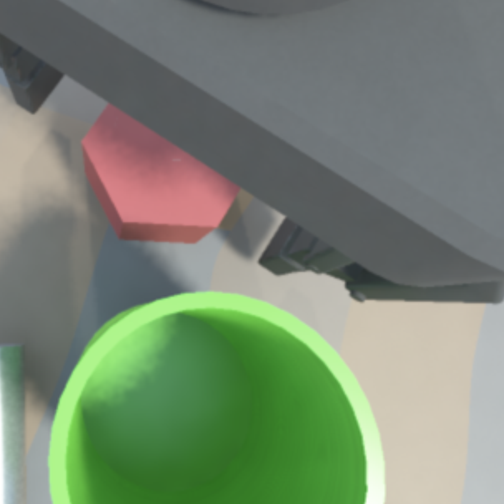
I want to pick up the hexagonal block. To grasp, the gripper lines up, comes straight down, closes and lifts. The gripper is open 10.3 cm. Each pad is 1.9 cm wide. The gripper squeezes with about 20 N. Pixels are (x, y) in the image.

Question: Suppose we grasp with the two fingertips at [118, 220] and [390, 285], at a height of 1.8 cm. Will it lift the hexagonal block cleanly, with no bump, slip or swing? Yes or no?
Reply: No
